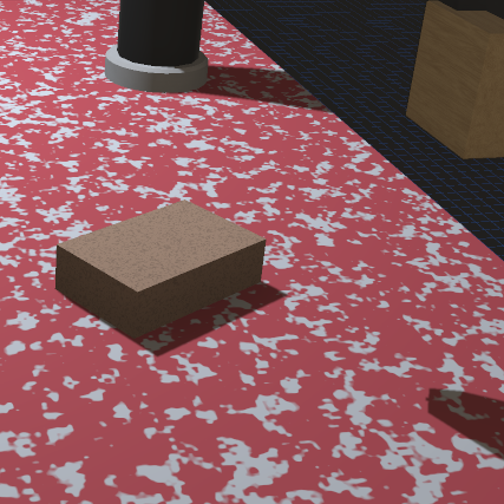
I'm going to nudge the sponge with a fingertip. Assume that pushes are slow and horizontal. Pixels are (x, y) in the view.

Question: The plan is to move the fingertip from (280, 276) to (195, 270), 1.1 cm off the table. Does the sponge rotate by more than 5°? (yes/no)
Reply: yes
